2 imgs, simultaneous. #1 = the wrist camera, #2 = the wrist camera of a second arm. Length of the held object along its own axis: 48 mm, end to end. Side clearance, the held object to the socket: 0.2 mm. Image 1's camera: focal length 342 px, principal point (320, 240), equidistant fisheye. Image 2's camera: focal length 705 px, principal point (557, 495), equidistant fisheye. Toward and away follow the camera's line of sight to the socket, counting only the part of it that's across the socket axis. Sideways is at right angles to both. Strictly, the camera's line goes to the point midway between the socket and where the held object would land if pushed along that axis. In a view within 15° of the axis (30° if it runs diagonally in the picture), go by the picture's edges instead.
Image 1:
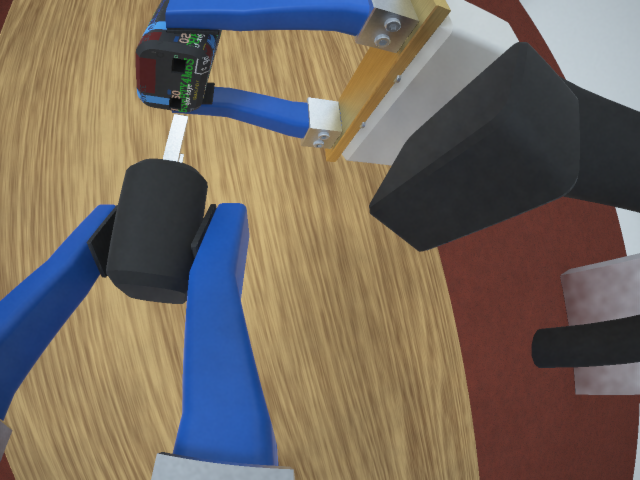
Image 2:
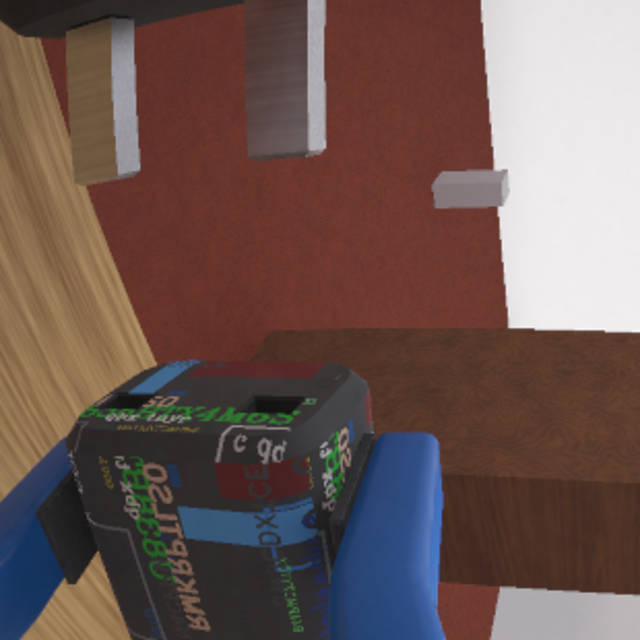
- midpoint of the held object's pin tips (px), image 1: (179, 140)
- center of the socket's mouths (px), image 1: (176, 86)
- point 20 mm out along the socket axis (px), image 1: (164, 128)
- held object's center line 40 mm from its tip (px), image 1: (156, 265)
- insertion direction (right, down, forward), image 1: [0.01, -0.95, 0.30]
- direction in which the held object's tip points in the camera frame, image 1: [0.01, -0.96, 0.29]
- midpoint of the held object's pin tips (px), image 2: (190, 168)
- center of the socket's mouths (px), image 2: (194, 402)
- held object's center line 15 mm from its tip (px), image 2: (185, 22)
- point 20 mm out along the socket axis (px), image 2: (170, 242)
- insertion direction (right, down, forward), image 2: [-0.04, 0.86, 0.50]
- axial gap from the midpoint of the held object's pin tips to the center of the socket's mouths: 28.6 mm
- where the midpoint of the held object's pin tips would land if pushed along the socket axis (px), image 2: (222, 428)
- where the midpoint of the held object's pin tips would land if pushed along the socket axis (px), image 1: (196, 74)

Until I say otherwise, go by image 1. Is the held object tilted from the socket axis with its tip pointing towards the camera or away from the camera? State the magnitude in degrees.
0 deg

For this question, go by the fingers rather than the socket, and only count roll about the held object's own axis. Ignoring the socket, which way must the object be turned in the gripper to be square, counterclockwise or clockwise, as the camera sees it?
It must be turned counterclockwise in the gripper.

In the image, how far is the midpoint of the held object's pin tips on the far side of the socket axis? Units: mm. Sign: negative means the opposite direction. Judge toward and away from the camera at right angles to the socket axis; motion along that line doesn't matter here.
-8.9

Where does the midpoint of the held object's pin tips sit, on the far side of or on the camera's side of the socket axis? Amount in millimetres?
camera's side, 8.9 mm

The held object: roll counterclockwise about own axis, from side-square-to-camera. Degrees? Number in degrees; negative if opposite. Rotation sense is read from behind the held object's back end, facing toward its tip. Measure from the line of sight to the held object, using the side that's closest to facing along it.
5

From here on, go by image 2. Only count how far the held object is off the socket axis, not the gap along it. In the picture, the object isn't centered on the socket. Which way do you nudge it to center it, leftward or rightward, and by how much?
Leftward, 2.8 mm

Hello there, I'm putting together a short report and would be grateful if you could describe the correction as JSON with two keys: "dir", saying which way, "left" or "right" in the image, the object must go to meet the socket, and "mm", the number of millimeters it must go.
{"dir": "left", "mm": 2.8}
